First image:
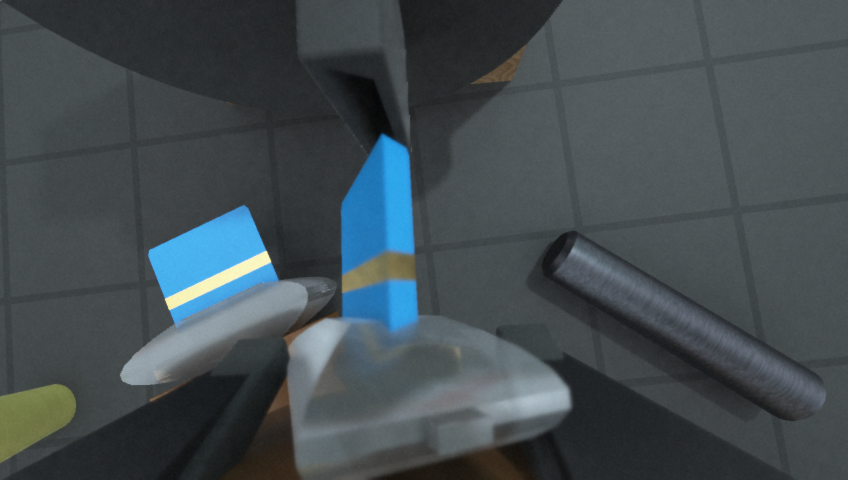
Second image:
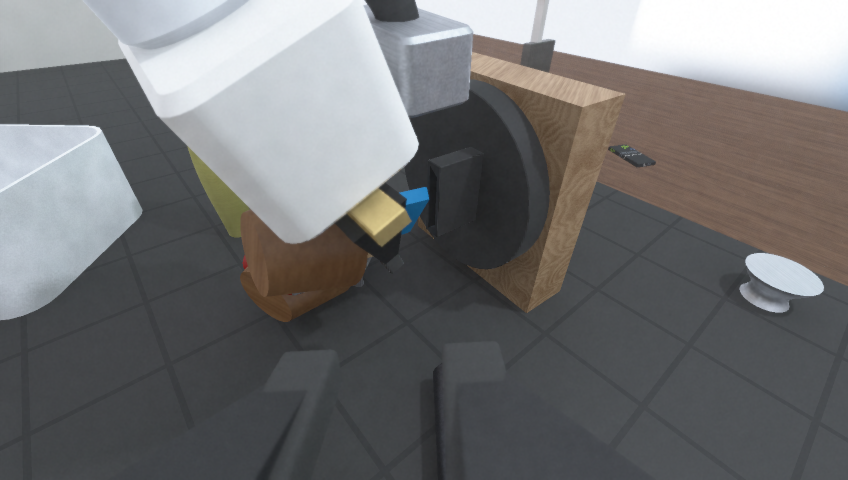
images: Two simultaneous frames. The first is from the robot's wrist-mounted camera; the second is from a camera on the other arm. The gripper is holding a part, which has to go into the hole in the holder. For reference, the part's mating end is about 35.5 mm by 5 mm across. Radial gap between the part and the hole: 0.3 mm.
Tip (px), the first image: (369, 177)
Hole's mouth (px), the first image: (373, 123)
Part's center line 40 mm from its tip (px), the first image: (377, 409)
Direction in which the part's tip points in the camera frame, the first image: [-0.06, -0.98, 0.19]
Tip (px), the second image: (416, 212)
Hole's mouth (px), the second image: (432, 200)
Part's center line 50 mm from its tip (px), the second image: (324, 237)
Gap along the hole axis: 8.0 mm
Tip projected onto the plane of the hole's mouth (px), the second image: (429, 207)
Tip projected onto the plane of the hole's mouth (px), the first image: (367, 135)
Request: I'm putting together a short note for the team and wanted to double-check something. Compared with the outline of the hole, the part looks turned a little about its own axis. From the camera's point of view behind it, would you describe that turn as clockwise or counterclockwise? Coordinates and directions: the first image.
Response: Clockwise
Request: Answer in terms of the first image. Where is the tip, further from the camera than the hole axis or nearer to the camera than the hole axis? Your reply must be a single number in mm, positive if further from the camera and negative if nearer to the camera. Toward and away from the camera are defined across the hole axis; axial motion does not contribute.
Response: 5.7
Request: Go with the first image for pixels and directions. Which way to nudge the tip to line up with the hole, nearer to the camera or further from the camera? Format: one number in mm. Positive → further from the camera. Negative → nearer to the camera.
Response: -5.7
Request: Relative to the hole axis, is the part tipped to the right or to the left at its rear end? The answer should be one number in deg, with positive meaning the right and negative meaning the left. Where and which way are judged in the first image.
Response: -1
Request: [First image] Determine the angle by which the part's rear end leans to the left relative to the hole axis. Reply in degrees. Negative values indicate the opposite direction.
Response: 1
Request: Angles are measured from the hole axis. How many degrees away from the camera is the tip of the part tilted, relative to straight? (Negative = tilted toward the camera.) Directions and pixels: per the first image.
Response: 7°
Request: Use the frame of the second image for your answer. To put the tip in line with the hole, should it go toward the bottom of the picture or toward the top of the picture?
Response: Up
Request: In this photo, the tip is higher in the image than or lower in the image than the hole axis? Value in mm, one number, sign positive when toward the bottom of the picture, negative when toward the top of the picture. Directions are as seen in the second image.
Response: 2.9
